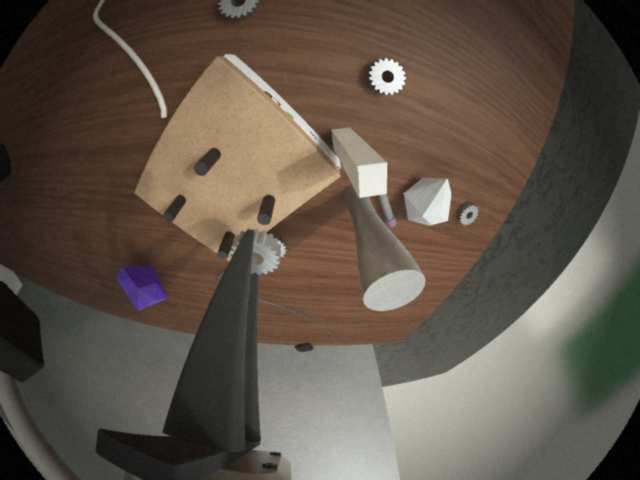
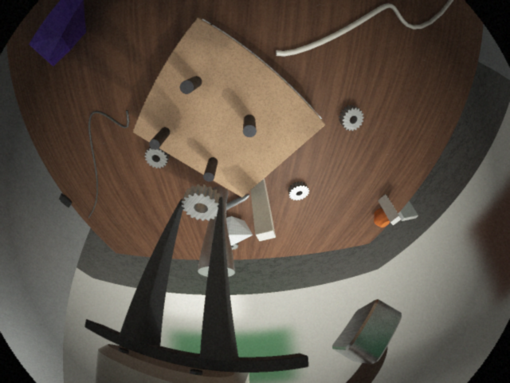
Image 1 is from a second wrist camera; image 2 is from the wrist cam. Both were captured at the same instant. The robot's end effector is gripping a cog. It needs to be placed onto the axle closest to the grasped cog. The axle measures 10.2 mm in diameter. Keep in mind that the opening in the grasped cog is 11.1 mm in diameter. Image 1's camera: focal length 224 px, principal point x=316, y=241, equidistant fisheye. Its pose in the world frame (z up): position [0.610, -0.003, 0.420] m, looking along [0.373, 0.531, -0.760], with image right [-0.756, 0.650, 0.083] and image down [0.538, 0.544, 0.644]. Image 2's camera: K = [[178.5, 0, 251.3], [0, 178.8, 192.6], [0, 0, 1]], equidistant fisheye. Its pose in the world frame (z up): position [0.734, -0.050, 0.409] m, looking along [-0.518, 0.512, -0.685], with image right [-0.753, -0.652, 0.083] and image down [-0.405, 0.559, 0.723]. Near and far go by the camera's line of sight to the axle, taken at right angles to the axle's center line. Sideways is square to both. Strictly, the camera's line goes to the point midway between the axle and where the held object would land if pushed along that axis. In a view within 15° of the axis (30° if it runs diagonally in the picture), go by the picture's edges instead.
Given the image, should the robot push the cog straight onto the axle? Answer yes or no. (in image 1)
Yes. It's lined up and straight, so guide it straight on.
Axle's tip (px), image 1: x=263, y=219
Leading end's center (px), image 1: x=257, y=247
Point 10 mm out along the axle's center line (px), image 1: x=261, y=228
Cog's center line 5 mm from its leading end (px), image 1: x=255, y=252
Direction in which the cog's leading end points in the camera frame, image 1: [-0.02, -0.69, 0.73]
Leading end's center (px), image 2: x=203, y=198
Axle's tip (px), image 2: x=208, y=177
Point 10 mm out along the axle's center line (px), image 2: x=206, y=184
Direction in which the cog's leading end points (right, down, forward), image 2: [-0.02, -0.69, 0.73]
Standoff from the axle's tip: 27.3 mm
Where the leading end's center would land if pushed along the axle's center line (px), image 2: x=208, y=177
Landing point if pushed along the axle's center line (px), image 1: x=263, y=219
